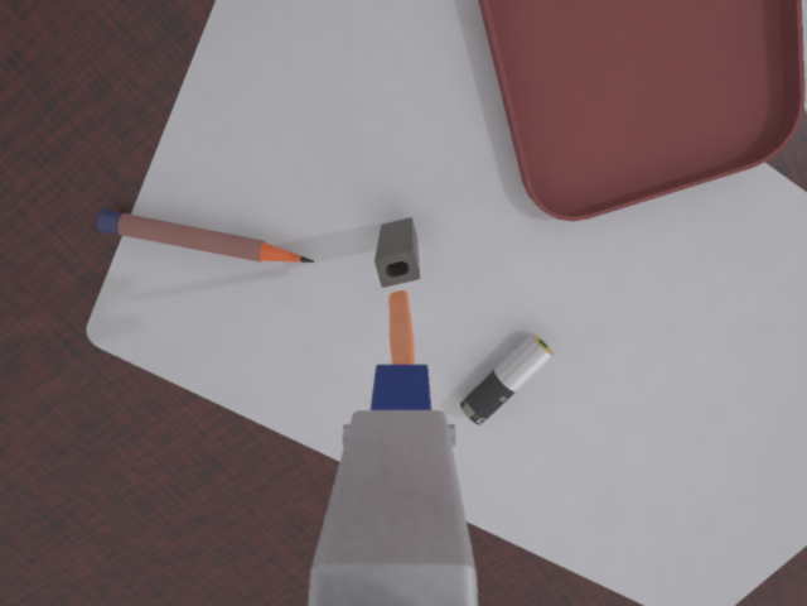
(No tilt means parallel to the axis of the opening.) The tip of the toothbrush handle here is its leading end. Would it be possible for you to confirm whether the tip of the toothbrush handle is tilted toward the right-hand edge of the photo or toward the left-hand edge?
It is tilted toward the left-hand edge.

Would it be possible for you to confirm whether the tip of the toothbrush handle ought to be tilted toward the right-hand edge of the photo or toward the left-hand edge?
It ought to be tilted toward the right-hand edge.

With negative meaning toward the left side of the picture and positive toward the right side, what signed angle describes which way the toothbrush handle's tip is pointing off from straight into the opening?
-2°

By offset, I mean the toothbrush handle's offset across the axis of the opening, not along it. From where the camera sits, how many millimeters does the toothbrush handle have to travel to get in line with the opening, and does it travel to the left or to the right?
1 mm, to the left

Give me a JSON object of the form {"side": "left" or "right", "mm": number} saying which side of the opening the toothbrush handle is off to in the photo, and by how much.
{"side": "right", "mm": 1}

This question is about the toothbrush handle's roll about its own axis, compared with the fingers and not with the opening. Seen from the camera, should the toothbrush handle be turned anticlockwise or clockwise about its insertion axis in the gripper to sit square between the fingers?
Clockwise

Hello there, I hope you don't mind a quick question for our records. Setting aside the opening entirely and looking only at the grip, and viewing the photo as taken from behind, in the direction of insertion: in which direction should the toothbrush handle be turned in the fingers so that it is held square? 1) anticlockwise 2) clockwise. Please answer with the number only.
2

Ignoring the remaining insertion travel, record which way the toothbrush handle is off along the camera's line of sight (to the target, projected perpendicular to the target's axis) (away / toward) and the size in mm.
Away, 9 mm

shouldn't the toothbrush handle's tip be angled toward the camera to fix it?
yes

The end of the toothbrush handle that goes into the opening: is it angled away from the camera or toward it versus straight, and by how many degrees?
Away from the camera, 2°

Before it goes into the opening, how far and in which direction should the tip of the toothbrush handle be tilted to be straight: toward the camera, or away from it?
2° toward the camera
